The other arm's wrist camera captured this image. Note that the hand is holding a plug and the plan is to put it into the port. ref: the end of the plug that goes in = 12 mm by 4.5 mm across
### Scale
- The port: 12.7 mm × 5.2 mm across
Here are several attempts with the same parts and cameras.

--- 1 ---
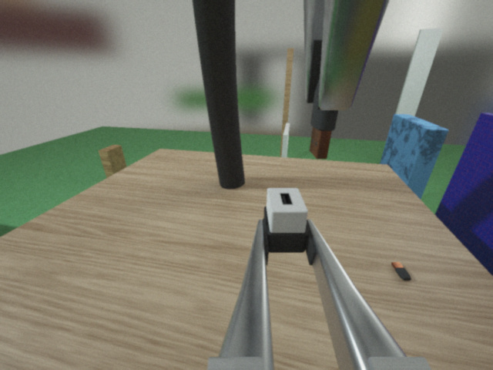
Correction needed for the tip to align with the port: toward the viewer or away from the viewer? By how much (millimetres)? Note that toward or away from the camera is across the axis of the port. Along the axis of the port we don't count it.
Away, 8.7 mm
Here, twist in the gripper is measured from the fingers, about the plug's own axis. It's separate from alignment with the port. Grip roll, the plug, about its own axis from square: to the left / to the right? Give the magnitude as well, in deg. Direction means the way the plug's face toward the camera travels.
0°
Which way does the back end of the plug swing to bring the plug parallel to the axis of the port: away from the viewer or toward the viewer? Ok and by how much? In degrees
Toward, 2°
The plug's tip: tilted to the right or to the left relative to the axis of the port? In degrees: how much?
Left, 1°
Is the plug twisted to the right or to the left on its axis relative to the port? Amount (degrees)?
0°
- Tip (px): (317, 155)
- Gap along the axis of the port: 29.1 mm

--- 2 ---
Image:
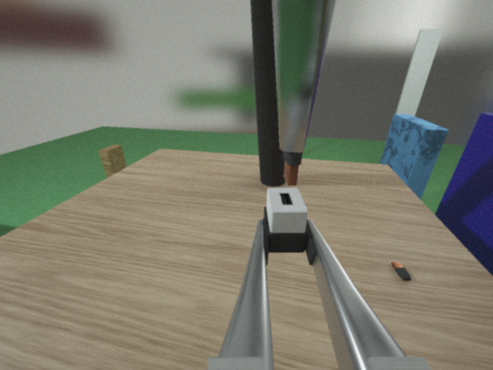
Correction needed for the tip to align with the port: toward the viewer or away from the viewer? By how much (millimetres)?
Toward, 8.3 mm
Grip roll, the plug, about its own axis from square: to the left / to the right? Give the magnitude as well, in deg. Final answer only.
Right, 20°
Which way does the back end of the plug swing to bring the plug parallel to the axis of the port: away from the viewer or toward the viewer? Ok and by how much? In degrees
0°
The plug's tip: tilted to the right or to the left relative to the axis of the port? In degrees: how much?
0°
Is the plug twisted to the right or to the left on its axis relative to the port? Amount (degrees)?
Right, 4°
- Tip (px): (289, 181)
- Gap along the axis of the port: 6.8 mm

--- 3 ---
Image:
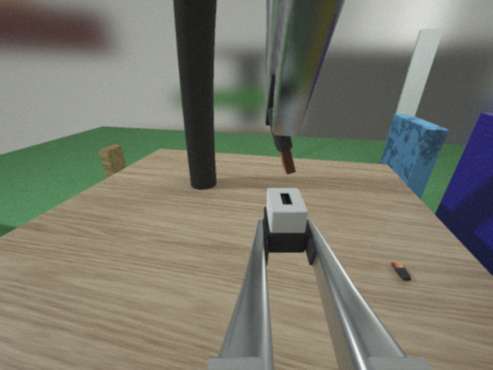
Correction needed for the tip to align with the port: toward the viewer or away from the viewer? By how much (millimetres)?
Away, 1.8 mm
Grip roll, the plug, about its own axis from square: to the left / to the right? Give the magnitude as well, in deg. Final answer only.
Left, 2°
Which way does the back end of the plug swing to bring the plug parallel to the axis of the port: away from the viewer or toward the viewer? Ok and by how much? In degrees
Toward, 3°
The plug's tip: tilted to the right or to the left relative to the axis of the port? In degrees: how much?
Right, 18°
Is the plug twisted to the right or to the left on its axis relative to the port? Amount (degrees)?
Right, 1°
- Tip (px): (289, 170)
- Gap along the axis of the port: 17.6 mm

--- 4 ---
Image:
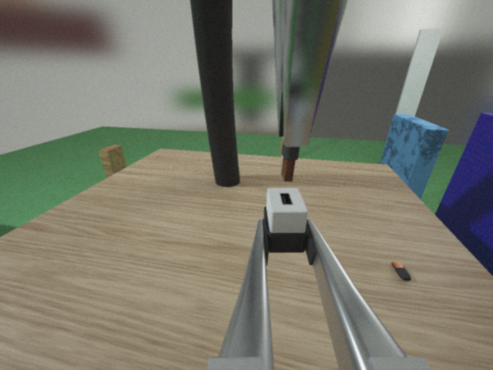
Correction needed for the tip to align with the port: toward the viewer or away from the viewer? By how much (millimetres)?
Toward, 7.1 mm
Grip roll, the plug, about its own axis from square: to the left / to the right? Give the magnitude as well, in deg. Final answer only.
0°
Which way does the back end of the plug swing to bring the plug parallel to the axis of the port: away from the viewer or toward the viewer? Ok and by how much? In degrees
Toward, 6°
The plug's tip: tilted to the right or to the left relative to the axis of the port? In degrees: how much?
Left, 3°
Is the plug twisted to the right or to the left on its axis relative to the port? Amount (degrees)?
0°
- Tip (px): (286, 177)
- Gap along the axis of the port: 9.1 mm

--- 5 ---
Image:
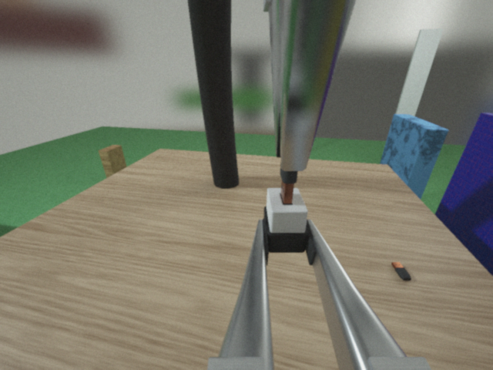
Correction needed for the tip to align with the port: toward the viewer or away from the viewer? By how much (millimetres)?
0.0 mm
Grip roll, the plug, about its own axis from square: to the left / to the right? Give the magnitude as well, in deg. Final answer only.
0°
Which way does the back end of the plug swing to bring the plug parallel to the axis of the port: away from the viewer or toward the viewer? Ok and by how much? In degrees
0°
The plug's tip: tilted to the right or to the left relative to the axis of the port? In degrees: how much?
0°
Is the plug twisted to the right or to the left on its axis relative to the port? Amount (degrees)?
0°
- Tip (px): (286, 198)
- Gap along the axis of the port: 0.3 mm

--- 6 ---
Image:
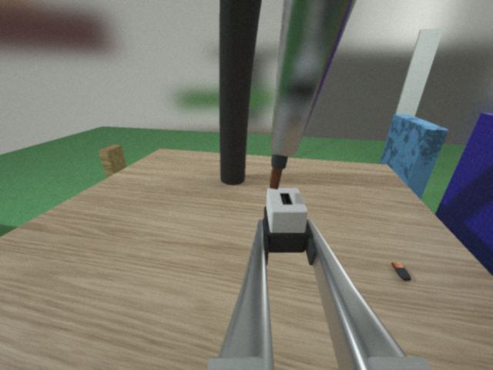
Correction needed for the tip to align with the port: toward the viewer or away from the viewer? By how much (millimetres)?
Toward, 0.8 mm
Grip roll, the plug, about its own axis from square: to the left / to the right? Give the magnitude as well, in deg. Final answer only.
0°
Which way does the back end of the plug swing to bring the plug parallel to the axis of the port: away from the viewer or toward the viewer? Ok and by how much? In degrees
Away, 2°
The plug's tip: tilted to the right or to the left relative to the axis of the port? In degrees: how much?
Left, 8°
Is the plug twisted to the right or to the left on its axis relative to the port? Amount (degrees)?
Left, 6°
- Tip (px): (273, 183)
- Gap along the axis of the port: 8.1 mm

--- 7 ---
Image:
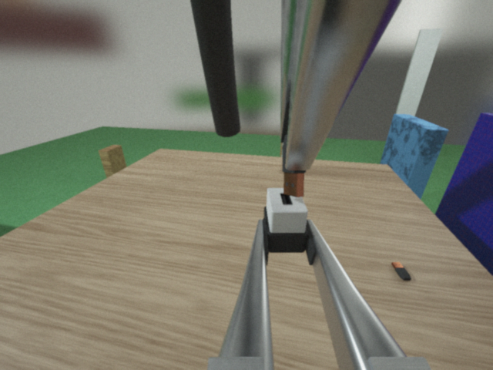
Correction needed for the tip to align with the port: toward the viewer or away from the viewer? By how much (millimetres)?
Away, 3.8 mm
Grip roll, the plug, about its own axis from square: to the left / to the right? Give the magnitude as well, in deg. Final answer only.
Right, 23°
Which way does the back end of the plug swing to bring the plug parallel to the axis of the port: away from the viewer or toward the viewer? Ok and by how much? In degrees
Toward, 20°
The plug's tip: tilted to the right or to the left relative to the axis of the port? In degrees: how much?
Right, 5°
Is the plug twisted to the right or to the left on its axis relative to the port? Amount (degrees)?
Right, 23°
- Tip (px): (293, 195)
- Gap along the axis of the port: 4.5 mm

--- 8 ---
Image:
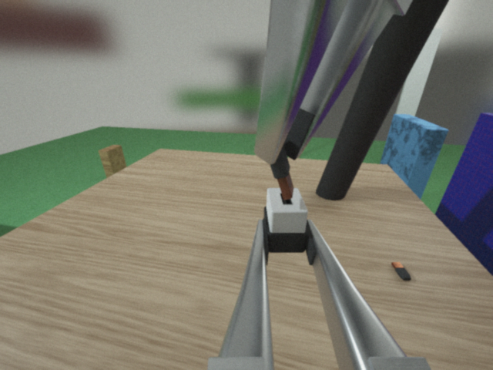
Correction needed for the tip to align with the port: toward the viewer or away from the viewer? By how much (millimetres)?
Away, 4.4 mm
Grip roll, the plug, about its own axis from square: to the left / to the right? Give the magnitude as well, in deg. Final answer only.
Right, 25°
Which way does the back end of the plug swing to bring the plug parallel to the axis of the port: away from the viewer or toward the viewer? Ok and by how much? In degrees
Toward, 1°
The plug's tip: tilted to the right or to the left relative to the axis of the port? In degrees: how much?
Right, 20°
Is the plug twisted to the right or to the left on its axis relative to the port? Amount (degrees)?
Left, 14°
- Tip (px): (289, 193)
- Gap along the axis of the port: 5.6 mm
